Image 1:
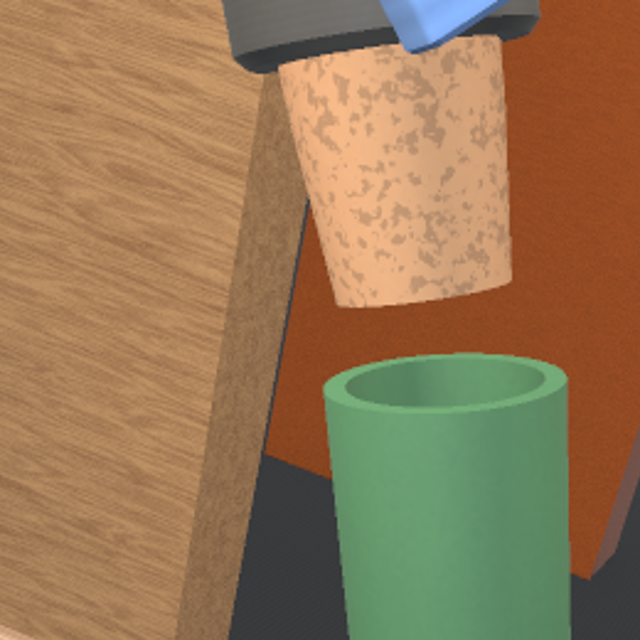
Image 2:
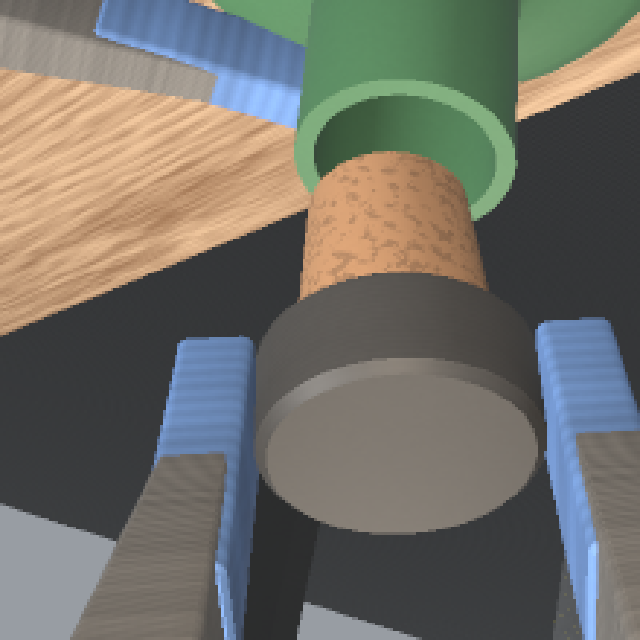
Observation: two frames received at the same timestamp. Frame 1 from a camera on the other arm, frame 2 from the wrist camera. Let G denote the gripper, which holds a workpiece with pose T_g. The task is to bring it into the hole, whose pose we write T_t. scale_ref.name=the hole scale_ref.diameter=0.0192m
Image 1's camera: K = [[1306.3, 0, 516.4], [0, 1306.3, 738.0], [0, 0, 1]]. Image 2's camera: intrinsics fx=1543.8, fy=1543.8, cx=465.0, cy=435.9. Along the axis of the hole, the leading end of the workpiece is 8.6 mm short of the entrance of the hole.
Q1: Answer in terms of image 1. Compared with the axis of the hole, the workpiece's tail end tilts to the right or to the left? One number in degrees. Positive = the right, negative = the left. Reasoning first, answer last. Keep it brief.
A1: Tip at [424, 291]
20 mm back along its center line: [388, 46]
If it were straight, that would be at [408, 43]
The difference has a component of 20.3 px to the left
At about 11.85 px/mm, that's 20.3 / 11.85 = 1.7 mm
Its tail end leans asin(1.7 / 20) = 5° that way, so its tip points to the right
So: -5
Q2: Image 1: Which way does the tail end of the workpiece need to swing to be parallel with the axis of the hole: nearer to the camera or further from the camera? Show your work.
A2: If it were straight, the workpiece would be seen about 80° from end-on
It's seen about 84° from end-on
Its tail end leans 84 - 80 = 4° further from the camera, so its tip points nearer to the camera
So: nearer
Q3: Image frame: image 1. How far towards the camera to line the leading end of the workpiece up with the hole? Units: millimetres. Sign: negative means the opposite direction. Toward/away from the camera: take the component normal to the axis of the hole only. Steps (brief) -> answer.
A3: Image 1: tip at [424, 291], hole at [445, 381]
Image 2: tip at [389, 211], hole at [404, 162]
Let g be the gap along the axis, d the offset away from image 1's camera, and s the offset to the right in image 1
s ≈ -1.5 mm
In image 1 it looks 8.0 mm out along the axis: 0.97 g + 0.23 d = 8.0
In image 2 it looks -1.2 mm across the axis (right is positive): 0.96 d - 0.26 s = -1.2
Solving: g = 8.6 mm, d = -1.7 mm
So: -1.7
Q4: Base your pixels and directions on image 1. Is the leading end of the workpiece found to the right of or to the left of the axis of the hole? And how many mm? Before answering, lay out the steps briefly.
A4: Tip at [424, 291], hole at [445, 381]
Gap along the axis ≈ 8.6 mm
Pushed straight in, it lands at [430, 386]
Its miss has a component of 15.3 px to the left
Scale that way ≈ 10.52 px/mm
Offset = 15.3 / 10.52 = 1.5 mm
So: left, 1.5 mm
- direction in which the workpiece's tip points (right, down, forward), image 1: [0.12, 0.90, 0.42]
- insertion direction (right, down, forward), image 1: [0.03, 0.88, 0.48]
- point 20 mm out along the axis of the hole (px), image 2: [394, 312]
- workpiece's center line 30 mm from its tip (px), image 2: [402, 451]
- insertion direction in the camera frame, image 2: [0.03, -0.83, 0.55]
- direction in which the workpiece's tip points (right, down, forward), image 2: [-0.07, -0.80, 0.59]
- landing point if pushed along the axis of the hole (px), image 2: [393, 148]
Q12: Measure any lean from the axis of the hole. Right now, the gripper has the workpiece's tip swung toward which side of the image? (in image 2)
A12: Left
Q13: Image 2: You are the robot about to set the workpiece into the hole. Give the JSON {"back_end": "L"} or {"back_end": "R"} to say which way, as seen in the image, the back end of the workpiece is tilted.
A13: {"back_end": "R"}
